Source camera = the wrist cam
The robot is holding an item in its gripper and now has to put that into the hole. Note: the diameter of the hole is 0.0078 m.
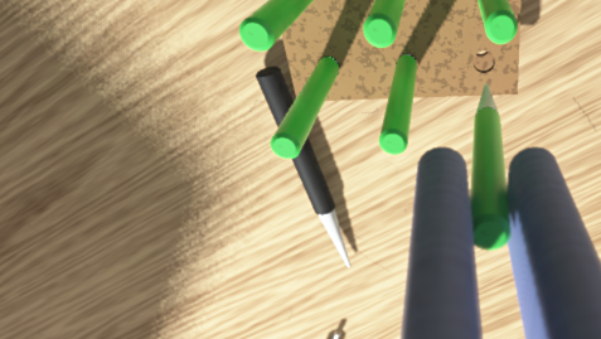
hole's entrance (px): (484,62)
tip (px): (486,85)
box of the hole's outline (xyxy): [473, 50, 495, 73]
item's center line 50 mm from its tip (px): (487,137)
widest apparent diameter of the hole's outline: 22 px
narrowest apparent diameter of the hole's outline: 22 px
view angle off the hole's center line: 18°
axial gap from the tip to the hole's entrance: 14.0 mm
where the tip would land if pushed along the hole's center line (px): (483,71)
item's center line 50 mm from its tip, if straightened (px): (500,155)
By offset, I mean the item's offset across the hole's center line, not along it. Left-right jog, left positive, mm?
-0.8 mm
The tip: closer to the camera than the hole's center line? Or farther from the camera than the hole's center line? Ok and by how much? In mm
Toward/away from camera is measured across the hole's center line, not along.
farther, 3.3 mm
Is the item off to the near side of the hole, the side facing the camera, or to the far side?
far
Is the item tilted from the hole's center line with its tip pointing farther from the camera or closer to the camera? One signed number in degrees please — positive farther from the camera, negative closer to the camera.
6
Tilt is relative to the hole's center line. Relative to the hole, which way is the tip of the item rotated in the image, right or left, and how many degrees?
Right, 3 degrees
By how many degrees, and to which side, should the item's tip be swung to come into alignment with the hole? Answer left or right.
3 degrees, left
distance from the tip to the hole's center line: 3.4 mm
